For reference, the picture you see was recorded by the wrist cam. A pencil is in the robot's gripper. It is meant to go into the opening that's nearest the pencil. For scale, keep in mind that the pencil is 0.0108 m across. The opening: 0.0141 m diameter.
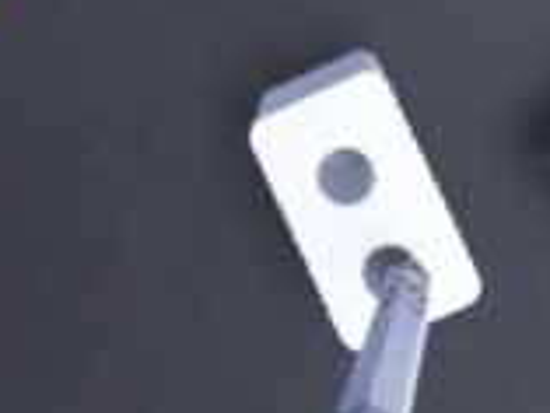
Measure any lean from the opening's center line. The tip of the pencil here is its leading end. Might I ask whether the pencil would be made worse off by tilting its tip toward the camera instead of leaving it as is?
No
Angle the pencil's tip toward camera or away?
toward
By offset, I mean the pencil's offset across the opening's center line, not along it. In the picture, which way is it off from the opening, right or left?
right
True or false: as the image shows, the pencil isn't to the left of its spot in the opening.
True
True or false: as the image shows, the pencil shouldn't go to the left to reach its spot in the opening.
False
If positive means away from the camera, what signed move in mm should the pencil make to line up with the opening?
+3.2 mm
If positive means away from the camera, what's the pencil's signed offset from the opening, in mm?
-3.2 mm
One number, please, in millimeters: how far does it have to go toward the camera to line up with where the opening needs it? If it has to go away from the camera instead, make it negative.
-3.2 mm
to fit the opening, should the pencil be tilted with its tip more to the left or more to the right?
left
